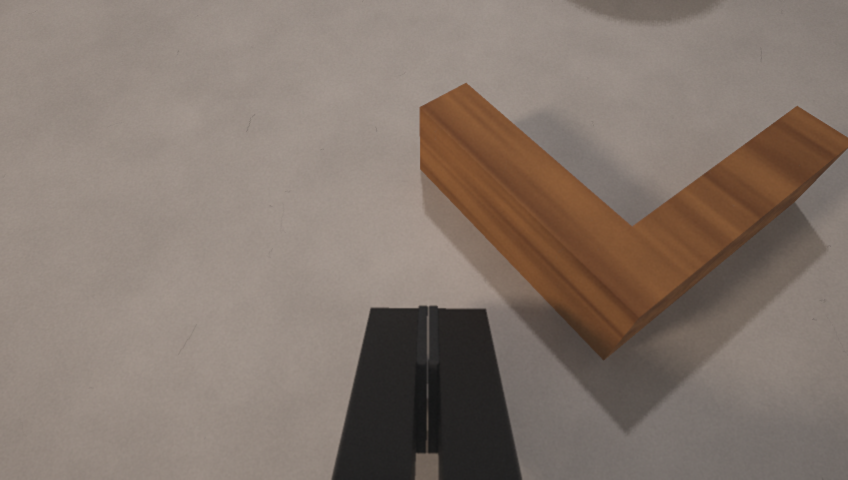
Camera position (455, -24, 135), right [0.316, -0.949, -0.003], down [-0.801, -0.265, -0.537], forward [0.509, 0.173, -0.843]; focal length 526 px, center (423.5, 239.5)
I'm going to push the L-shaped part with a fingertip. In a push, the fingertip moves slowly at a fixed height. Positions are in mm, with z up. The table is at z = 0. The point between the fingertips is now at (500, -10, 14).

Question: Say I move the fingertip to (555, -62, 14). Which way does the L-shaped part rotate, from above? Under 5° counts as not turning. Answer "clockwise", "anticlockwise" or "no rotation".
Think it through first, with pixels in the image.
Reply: The push goes from (427, 346) to (669, 224).
In the image, it goes mostly right.
The center of mass is at (619, 212).
The push's line passes below the center of mass.
Pushing right, below the center of mass, turns it counterclockwise.
Answer: anticlockwise
